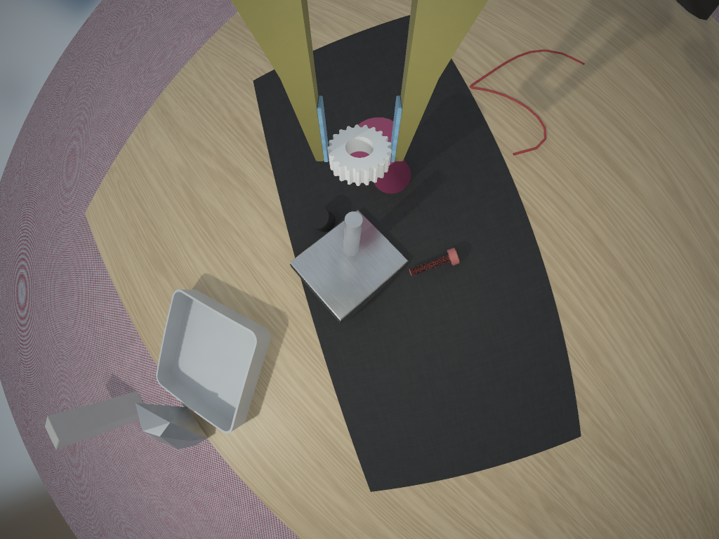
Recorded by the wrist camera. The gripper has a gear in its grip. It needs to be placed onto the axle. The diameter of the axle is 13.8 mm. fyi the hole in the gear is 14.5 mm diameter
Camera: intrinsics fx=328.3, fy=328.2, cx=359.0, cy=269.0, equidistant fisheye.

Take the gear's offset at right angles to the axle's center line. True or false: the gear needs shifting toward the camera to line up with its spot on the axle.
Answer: False
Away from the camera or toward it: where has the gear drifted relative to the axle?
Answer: Toward it
